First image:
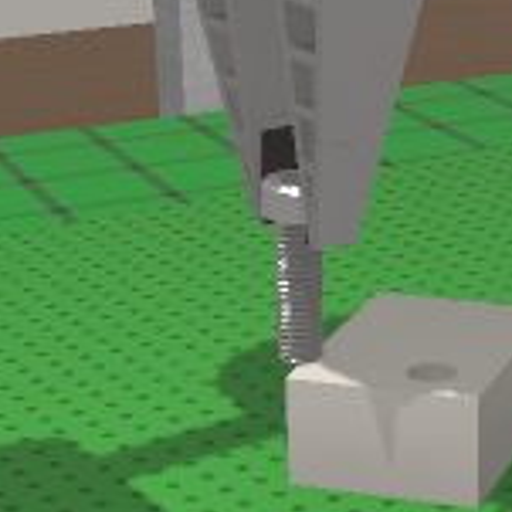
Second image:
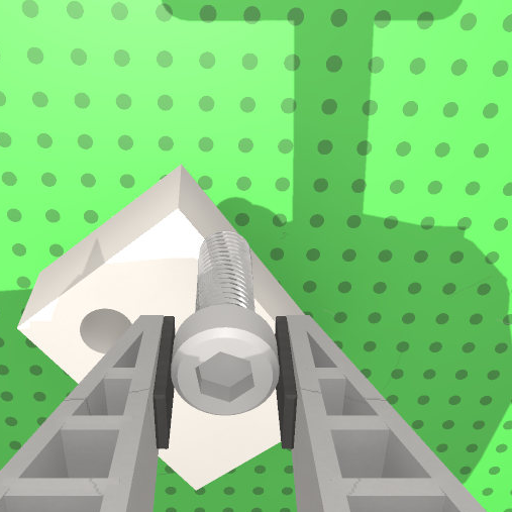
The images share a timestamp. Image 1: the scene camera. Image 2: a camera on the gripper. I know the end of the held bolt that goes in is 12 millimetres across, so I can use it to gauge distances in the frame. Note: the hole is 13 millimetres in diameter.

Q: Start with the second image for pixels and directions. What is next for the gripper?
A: Shift the held bolt 25.5 mm left and 24.0 mm away from the camera. Then push it straight in.
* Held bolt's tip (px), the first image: [301, 356]
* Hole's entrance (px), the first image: [431, 372]
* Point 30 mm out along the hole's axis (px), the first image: [430, 257]
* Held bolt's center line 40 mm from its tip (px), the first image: [298, 205]
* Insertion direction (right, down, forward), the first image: [0.03, 0.95, 0.32]
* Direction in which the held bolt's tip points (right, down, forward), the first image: [0.01, 0.94, 0.34]
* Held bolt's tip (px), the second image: [225, 253]
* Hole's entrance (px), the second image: [107, 331]
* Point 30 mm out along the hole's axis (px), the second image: [90, 410]
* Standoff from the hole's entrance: 0.3 mm
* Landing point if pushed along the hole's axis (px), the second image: [225, 252]
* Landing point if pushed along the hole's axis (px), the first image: [301, 357]
